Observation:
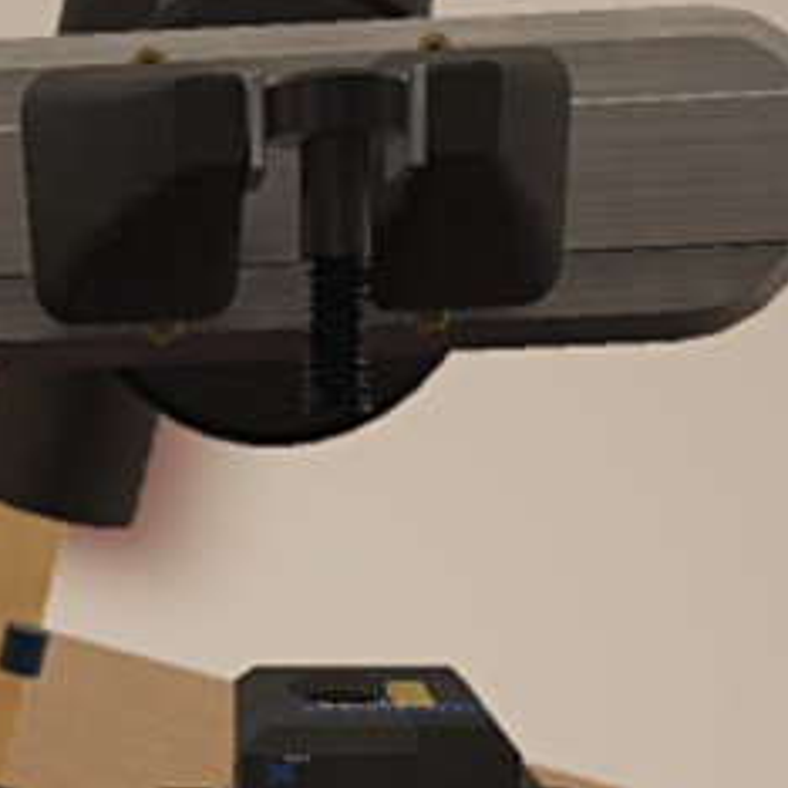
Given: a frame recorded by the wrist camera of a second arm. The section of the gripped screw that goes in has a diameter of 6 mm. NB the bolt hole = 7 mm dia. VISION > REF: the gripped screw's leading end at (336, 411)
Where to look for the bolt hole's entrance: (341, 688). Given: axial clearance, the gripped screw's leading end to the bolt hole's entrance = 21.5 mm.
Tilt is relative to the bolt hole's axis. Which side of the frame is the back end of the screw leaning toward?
Left

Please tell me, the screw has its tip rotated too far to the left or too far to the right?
Too far to the right.

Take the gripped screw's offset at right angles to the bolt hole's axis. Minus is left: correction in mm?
1.3 mm

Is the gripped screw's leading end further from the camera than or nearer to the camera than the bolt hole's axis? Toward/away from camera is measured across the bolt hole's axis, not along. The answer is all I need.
further

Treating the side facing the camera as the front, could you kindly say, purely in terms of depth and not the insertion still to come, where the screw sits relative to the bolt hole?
Behind it
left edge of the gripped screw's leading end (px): (302, 412)
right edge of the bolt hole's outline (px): (384, 689)
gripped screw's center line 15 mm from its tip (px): (335, 221)
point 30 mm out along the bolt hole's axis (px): (356, 303)
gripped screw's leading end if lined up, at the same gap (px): (352, 420)
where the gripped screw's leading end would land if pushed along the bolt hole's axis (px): (327, 655)
